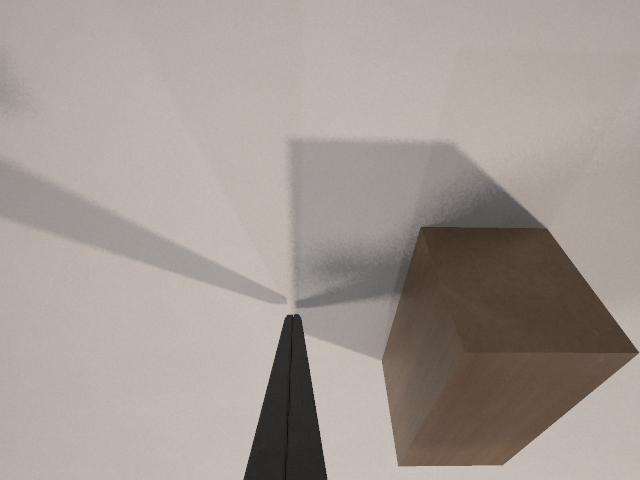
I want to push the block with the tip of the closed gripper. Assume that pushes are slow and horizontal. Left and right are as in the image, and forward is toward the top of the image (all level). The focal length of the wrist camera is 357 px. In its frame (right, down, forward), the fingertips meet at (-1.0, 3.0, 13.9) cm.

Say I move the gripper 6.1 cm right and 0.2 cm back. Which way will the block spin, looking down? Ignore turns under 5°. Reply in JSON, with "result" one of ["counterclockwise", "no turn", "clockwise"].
{"result": "no turn"}

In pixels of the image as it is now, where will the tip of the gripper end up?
(447, 318)

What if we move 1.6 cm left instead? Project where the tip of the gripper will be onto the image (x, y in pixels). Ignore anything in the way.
(252, 317)

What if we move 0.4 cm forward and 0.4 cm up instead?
(292, 319)

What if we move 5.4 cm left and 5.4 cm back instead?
(189, 384)

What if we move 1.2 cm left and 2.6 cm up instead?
(253, 383)

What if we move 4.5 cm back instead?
(298, 373)
